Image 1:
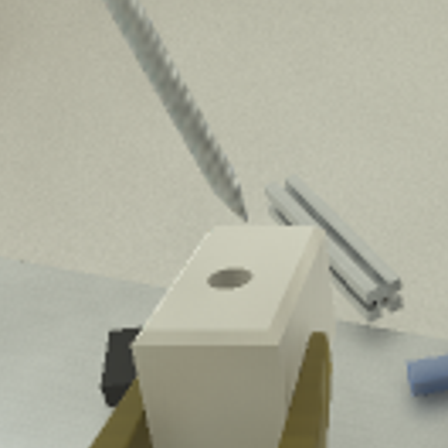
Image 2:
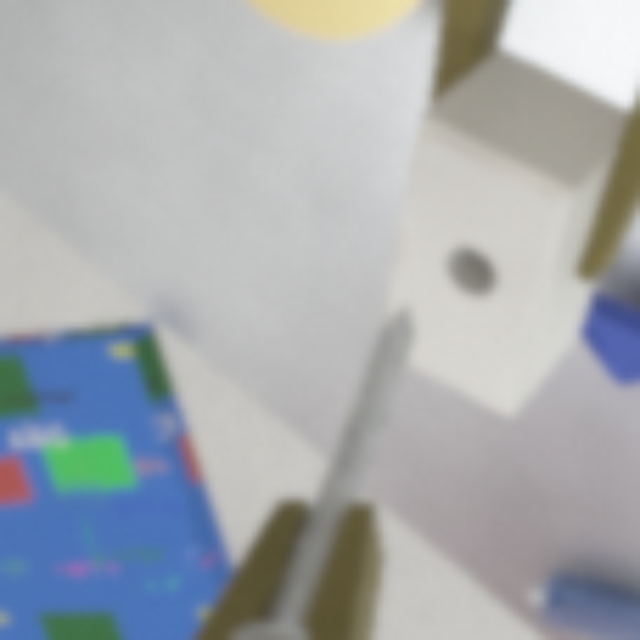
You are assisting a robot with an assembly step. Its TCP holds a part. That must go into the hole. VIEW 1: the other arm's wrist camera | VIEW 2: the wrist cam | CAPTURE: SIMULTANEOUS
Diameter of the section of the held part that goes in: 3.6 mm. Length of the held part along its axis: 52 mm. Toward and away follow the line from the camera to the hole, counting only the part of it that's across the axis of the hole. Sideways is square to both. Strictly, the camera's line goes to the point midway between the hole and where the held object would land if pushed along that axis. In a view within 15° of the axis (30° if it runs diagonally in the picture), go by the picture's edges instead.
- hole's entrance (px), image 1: (229, 278)
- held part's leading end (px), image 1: (246, 221)
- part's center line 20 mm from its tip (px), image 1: (169, 86)
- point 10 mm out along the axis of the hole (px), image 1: (219, 210)
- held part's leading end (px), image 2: (408, 306)
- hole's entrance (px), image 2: (471, 272)
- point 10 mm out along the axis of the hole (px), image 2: (424, 320)
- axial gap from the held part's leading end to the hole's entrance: 8 mm
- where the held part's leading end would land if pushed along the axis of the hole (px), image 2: (445, 268)
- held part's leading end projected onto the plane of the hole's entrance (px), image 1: (253, 274)

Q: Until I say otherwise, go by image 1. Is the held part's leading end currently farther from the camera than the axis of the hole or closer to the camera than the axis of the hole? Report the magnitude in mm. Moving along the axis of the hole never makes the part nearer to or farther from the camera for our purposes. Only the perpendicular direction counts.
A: 0 mm

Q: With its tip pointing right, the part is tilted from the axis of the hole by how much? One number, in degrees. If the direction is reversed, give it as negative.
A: +19

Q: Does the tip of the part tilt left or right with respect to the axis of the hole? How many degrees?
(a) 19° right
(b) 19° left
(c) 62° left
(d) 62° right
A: a

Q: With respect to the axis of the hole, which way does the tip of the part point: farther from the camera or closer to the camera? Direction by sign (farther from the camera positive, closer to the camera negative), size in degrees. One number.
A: +1

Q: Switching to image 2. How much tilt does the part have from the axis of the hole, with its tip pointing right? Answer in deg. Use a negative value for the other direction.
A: -14
